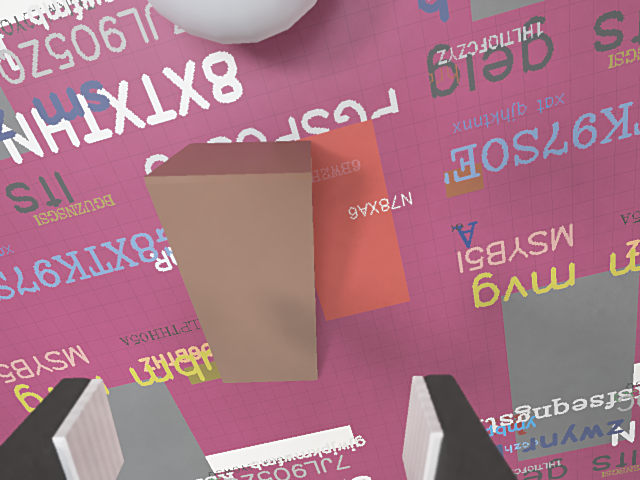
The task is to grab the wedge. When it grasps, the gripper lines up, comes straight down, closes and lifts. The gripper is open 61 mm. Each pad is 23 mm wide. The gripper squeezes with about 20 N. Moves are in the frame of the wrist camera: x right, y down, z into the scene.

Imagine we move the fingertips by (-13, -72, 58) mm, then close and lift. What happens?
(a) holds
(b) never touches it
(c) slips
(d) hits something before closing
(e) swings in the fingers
a
